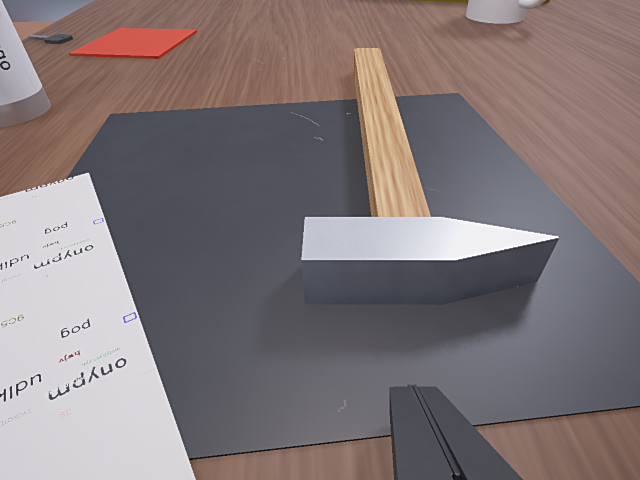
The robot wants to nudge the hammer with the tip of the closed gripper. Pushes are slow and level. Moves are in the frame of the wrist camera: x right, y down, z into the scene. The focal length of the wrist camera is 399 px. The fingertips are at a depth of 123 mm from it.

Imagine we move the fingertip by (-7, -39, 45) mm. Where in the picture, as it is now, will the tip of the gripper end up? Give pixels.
(369, 261)

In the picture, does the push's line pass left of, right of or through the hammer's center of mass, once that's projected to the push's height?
Left of it

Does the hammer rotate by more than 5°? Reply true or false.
true

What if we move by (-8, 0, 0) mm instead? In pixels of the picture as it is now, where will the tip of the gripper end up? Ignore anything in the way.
(384, 397)
